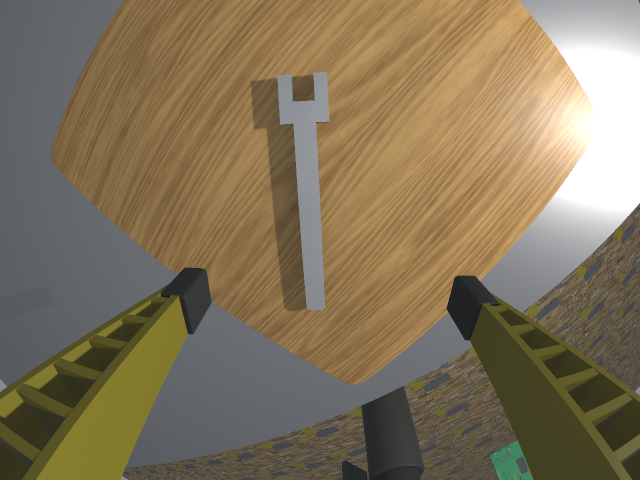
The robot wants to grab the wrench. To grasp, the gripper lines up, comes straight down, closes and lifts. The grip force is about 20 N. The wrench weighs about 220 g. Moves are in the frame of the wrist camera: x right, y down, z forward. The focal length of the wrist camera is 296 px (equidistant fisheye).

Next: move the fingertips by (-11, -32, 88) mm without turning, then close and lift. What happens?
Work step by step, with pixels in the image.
Open fingertips: (241, 219) and (379, 223)
Their height above the table: 28 mm
Way in: clear.
Between the pads: nothing. They close 19 mm short of it.
Answer: The fingers miss it, and close on air.

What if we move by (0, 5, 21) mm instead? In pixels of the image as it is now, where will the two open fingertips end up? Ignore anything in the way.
(226, 291) and (430, 297)

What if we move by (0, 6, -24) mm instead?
(183, 317) and (478, 324)

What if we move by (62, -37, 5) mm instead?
(371, 190) and (552, 206)

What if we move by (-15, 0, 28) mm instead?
(201, 277) and (396, 284)

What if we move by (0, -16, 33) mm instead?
(233, 244) and (423, 250)

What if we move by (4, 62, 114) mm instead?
(271, 341) and (388, 344)

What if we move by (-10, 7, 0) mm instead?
(187, 303) and (425, 312)
